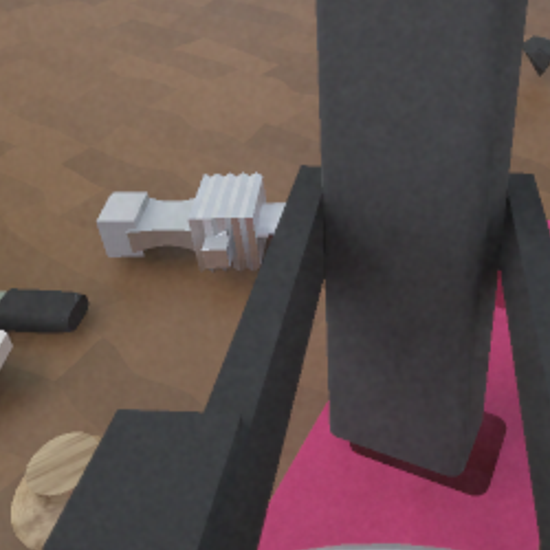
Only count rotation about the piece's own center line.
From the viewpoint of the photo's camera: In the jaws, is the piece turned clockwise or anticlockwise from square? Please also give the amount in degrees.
20 degrees clockwise

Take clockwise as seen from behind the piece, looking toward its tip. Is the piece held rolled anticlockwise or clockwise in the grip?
clockwise

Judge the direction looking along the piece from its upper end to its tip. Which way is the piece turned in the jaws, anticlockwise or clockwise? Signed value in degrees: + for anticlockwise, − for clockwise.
-20

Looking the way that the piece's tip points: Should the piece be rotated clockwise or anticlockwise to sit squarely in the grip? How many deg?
20 degrees anticlockwise
